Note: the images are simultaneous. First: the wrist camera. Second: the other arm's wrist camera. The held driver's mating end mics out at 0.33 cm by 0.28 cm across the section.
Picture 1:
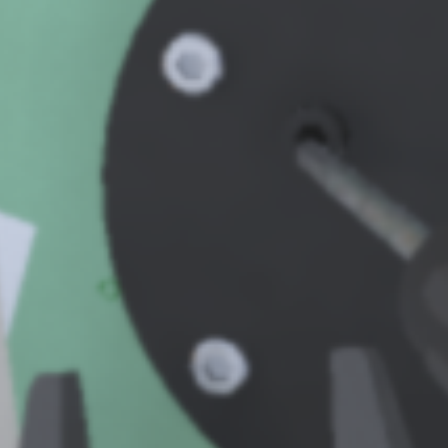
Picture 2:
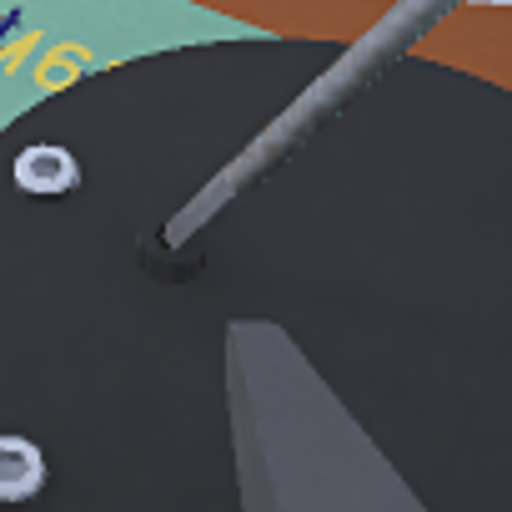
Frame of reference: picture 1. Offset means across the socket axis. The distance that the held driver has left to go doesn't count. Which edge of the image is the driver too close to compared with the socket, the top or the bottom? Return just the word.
bottom

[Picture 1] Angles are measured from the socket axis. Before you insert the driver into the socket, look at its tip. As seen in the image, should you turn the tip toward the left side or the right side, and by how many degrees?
The right side, 27.2 degrees
